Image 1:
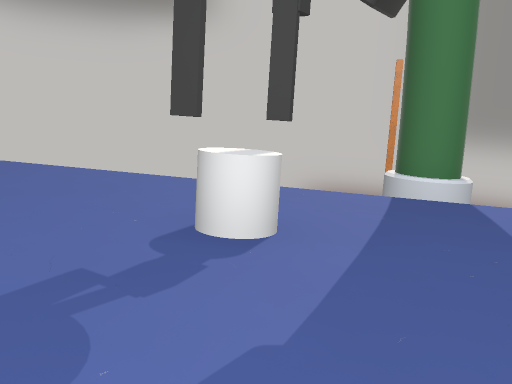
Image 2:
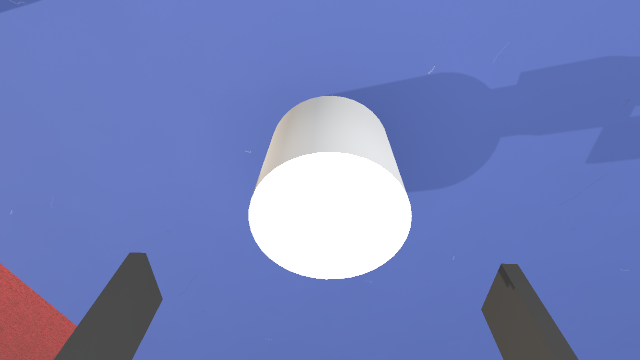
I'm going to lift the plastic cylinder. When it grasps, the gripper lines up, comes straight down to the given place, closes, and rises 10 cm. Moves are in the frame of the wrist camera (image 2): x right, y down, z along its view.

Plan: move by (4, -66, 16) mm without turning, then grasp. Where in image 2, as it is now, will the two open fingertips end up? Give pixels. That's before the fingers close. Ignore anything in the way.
(191, 59) and (477, 66)

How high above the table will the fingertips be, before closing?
20 mm

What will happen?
The fingers miss it, and close on air.
